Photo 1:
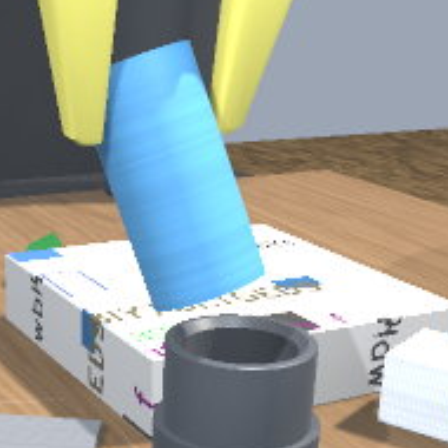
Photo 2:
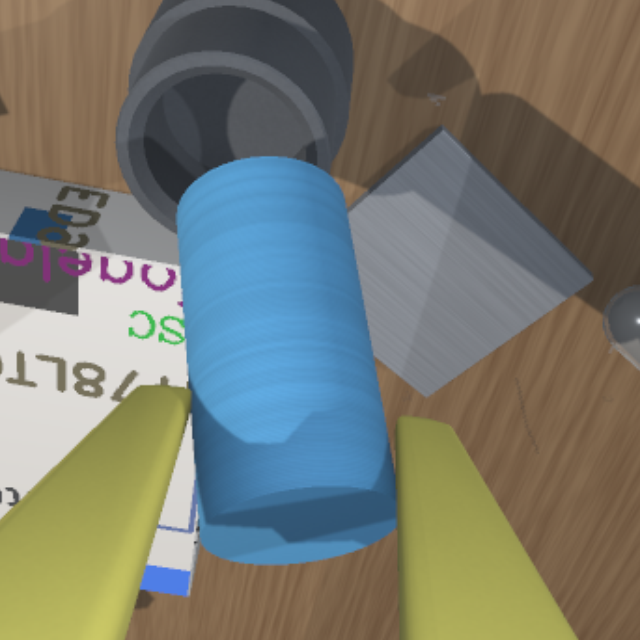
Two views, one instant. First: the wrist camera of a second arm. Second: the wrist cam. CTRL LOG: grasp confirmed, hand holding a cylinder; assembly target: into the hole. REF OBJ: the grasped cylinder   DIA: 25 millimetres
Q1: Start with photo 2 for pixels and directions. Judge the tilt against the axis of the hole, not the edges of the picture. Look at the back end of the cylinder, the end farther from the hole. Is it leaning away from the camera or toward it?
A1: Away

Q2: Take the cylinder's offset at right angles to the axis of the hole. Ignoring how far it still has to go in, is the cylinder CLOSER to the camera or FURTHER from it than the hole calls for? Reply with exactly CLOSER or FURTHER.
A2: FURTHER

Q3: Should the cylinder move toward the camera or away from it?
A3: toward

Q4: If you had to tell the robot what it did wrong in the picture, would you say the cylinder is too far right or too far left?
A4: I'd say it's too far right.

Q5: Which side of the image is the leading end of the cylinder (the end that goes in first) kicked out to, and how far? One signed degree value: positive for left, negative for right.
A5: 16°
